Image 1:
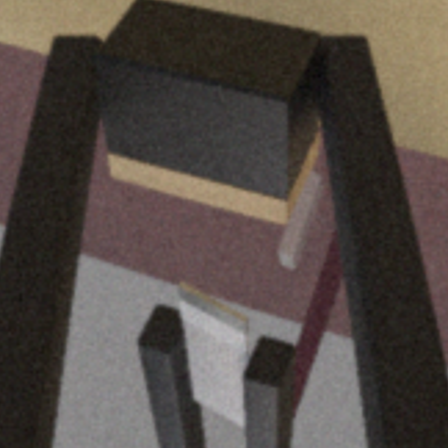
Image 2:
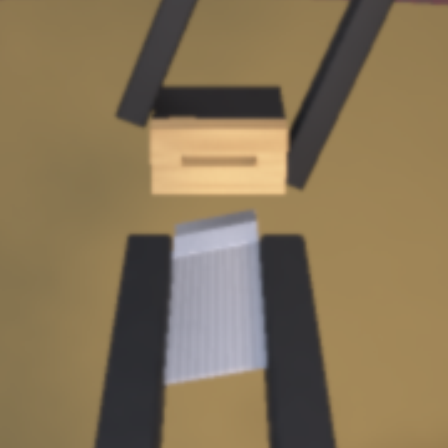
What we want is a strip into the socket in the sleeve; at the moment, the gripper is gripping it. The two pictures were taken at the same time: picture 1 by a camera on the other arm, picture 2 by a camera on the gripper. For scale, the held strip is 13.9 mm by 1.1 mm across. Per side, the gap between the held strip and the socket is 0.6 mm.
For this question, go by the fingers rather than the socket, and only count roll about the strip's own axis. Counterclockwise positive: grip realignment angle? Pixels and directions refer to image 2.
-13°

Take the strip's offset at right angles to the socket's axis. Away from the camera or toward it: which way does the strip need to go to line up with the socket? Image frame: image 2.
away

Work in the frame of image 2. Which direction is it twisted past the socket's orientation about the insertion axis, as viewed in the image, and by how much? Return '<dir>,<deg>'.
counterclockwise,13

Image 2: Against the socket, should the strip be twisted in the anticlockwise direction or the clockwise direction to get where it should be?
clockwise

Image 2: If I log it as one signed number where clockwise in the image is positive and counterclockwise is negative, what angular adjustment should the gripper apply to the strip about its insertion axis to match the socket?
13°
